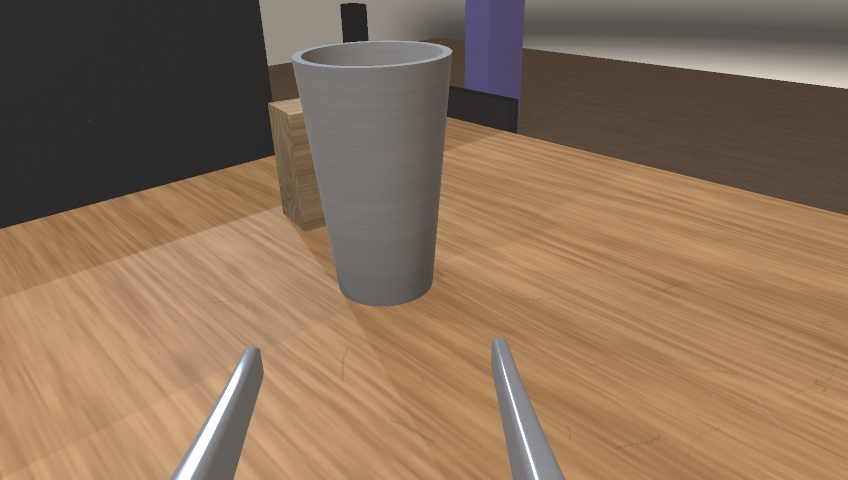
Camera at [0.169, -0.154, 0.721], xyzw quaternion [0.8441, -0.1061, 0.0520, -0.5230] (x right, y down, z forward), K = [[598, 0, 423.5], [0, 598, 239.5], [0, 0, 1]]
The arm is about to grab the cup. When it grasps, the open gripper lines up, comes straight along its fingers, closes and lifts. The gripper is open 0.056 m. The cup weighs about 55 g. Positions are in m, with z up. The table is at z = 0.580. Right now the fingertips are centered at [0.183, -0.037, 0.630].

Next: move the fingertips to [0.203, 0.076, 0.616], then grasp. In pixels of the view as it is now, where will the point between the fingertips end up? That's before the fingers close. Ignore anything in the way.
[379, 216]

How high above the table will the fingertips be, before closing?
0.036 m

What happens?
It's held firmly, and lifts cleanly.

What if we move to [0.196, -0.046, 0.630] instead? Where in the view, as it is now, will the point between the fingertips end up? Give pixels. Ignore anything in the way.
[436, 372]

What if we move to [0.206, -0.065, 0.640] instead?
[505, 382]

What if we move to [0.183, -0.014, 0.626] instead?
[364, 319]

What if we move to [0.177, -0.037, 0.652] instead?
[345, 283]

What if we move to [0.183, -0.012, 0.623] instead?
[364, 326]

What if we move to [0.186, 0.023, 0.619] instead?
[358, 276]
